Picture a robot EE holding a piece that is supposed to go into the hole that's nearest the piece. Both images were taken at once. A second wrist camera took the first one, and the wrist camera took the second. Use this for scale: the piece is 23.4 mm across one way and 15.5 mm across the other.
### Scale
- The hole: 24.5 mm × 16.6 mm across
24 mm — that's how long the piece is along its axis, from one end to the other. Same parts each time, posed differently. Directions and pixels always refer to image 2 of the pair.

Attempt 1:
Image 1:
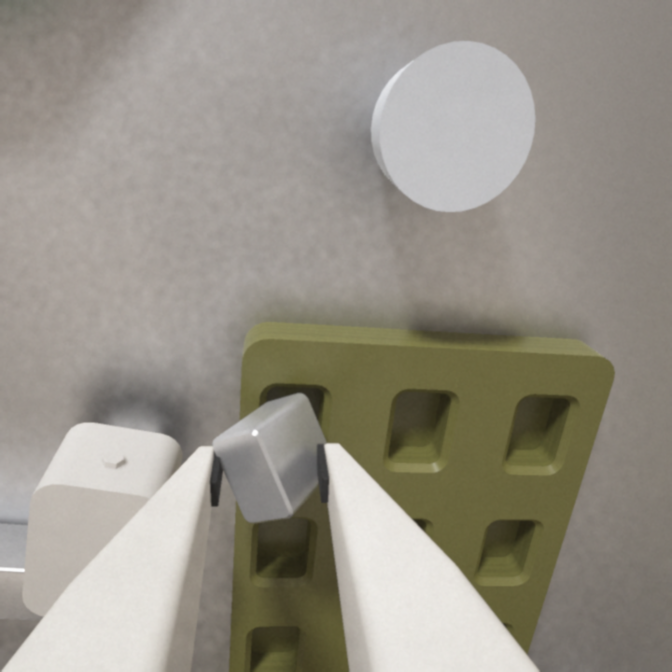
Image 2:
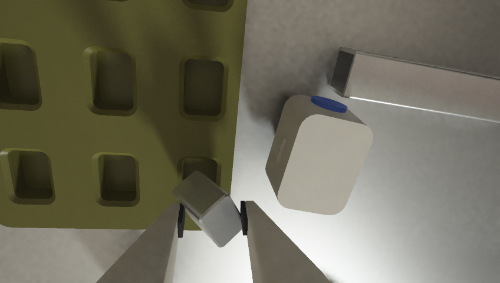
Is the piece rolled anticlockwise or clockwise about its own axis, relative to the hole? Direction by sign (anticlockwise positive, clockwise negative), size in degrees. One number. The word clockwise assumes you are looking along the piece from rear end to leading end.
+31
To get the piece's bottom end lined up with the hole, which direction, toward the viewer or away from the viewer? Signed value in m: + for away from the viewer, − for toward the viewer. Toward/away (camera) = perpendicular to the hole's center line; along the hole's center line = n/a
-0.002
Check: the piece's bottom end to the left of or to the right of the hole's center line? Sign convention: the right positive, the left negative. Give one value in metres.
-0.001
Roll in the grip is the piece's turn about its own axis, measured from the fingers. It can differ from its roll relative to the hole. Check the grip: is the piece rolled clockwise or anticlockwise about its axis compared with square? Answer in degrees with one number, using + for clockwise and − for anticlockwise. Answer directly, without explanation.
-27
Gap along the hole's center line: 0.007 m

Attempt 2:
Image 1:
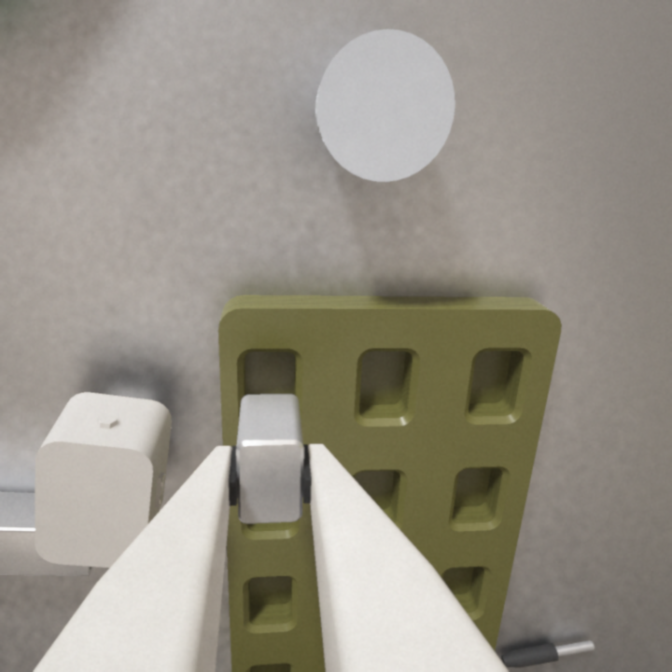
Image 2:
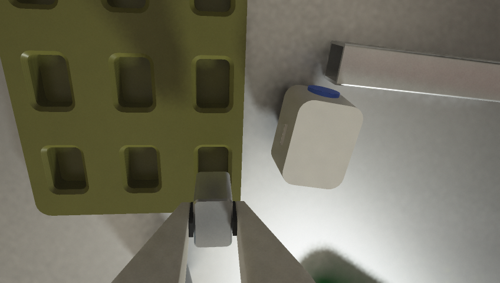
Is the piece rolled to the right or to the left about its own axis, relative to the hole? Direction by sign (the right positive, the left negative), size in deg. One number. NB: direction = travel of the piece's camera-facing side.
0
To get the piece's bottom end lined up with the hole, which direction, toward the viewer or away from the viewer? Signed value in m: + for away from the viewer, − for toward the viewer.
0.000
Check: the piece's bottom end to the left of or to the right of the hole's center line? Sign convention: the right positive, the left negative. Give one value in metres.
0.000
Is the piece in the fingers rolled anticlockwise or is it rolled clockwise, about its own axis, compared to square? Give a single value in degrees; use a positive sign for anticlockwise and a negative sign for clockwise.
0
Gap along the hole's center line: 0.025 m

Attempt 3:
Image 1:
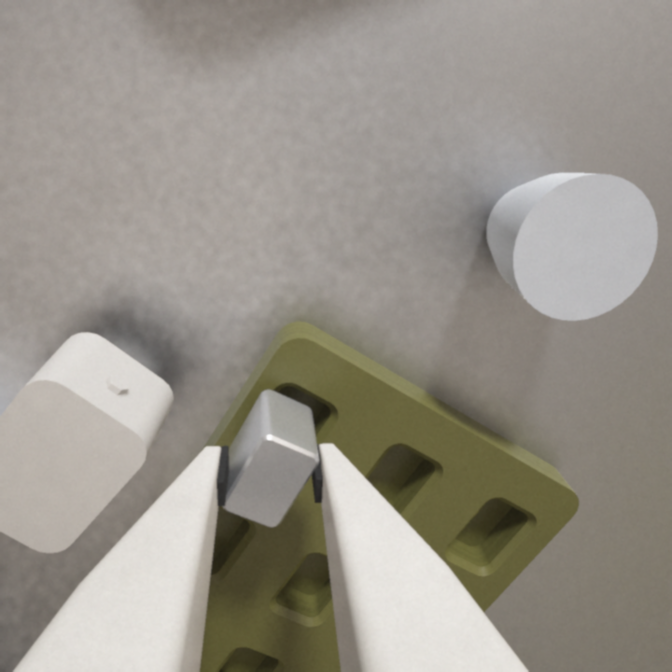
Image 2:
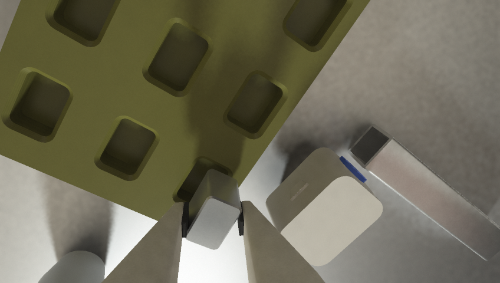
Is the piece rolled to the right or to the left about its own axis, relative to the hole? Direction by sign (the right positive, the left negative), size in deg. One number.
-3
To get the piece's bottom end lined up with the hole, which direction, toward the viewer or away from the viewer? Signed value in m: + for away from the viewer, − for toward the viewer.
-0.002
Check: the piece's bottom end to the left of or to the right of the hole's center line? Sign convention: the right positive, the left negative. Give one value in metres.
+0.005
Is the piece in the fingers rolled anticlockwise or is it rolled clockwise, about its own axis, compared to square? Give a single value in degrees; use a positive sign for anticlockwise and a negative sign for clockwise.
-28
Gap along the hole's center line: 0.003 m
